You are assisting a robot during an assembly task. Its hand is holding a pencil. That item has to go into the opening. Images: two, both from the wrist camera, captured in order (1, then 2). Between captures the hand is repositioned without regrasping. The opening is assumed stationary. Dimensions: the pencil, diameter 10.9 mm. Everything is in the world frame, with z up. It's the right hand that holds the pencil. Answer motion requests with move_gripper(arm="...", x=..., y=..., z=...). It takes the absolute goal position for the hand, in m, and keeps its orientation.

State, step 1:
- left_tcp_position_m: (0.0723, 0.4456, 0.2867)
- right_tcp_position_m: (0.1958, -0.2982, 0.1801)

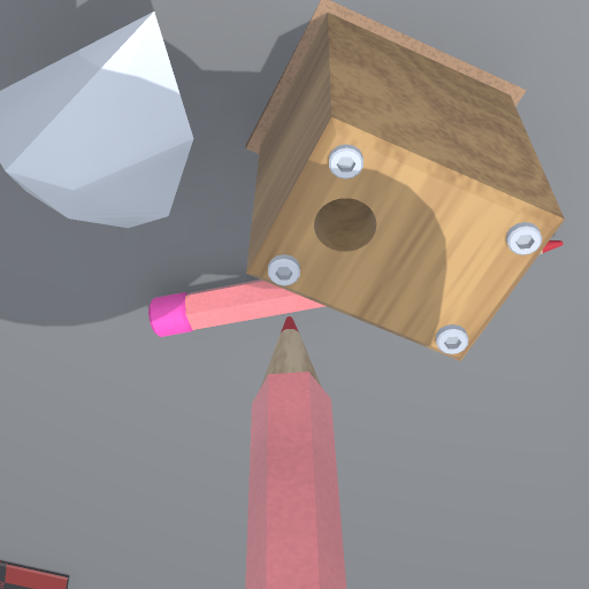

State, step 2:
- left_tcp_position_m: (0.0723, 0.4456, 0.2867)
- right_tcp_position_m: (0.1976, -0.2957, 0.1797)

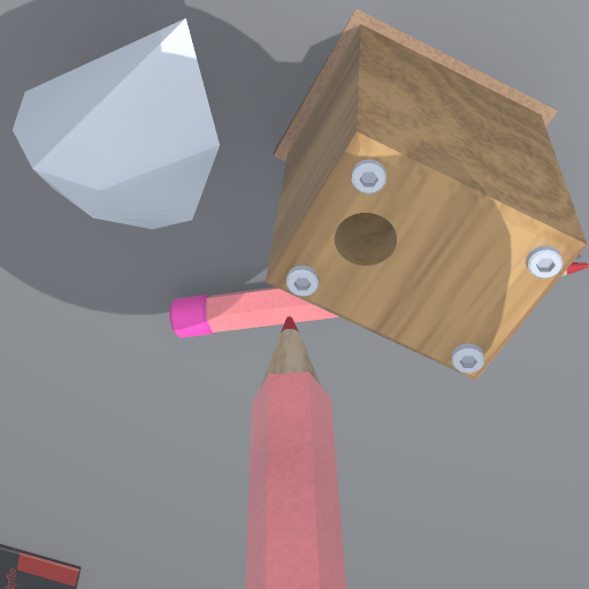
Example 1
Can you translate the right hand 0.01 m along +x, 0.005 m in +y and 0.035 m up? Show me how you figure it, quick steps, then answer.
Now at (0.1976, -0.2957, 0.1797)
Move by (0.0100, 0.0050, 0.0350)
x: 0.1976 + 0.0100 = 0.2076
y: -0.2957 + 0.0050 = -0.2907
z: 0.1797 + 0.0350 = 0.2147
Answer: move_gripper(arm="right", x=0.2076, y=-0.2907, z=0.2147)
